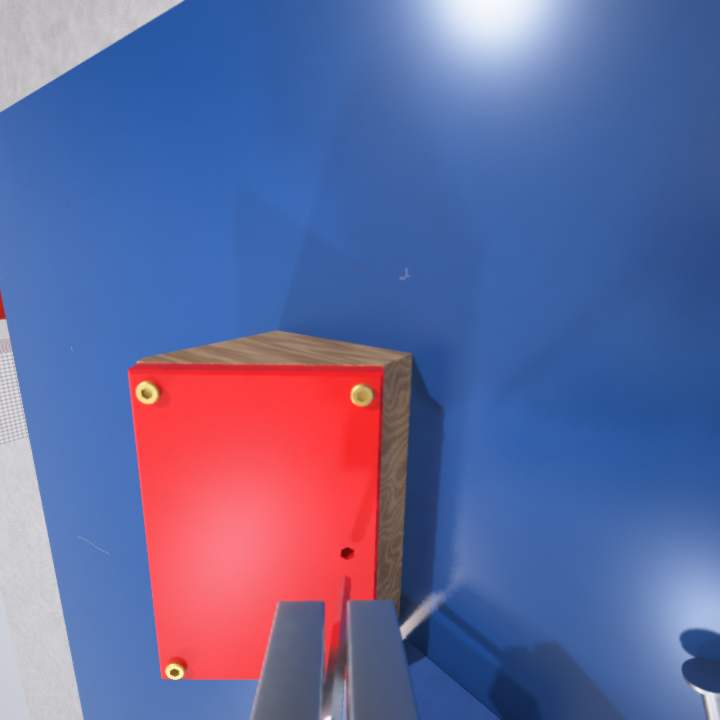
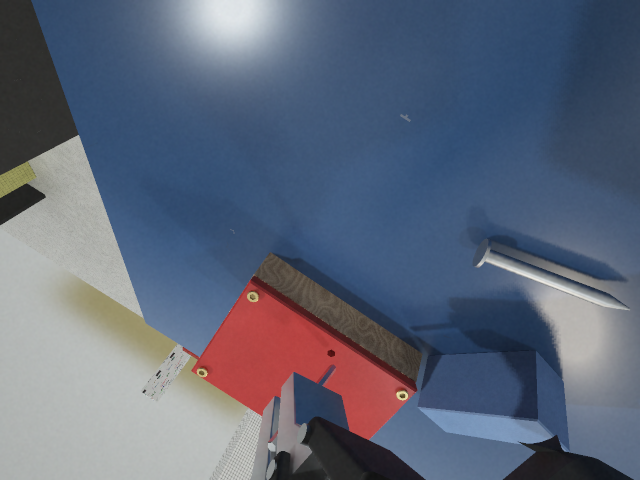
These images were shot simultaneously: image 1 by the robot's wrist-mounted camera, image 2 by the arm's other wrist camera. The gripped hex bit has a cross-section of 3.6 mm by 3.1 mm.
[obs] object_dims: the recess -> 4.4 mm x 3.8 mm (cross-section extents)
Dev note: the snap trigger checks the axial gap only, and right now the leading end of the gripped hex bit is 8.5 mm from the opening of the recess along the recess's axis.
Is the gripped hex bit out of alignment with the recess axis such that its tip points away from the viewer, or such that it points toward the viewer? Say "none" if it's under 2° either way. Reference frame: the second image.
away
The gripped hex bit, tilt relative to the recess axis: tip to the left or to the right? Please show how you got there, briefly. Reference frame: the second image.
Tip at [333, 367]
50 mm back along its center line: [277, 439]
If it were straight, that would be at [324, 472]
The difference has a component of 50.0 px to the left
At about 3.18 px/mm, that's 50.0 / 3.18 = 15.7 mm
Its rear end leans asin(15.7 / 50) = 18° that way, so its tip points to the right
=> right
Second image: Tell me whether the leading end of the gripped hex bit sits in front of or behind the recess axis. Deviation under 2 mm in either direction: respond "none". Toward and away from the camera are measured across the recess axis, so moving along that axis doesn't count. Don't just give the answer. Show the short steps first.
The second image: tip at [333, 367], recess at [331, 353]
The first image: tip at [345, 581], recess at [347, 553]
Let g be the gap along the axis, d the offset away from the second image's camera, and s the offset to the right in the second image
s ≈ 1.4 mm
In the second image it looks 6.1 mm out along the axis: 0.57 g + 0.82 d - 0.01 s = 6.1
In the first image it looks -0.6 mm across the axis (right is positive): -0.87 d + 0.49 s = -0.6
Solving: g = 8.6 mm, d = 1.5 mm
=> none
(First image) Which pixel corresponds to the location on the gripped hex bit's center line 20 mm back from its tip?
[341, 618]
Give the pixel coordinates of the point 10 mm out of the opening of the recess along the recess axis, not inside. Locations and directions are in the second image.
[330, 366]
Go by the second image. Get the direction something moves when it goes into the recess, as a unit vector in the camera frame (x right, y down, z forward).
[0.12, -0.25, 0.96]
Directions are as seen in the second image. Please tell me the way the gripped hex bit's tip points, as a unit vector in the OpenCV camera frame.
[0.42, -0.08, 0.90]
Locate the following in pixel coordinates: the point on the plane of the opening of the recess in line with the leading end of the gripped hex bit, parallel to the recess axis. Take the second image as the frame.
[333, 356]
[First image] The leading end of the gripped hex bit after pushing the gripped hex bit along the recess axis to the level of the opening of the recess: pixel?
[345, 559]
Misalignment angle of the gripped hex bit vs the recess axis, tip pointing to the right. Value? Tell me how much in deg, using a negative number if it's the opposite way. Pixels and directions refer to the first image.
2
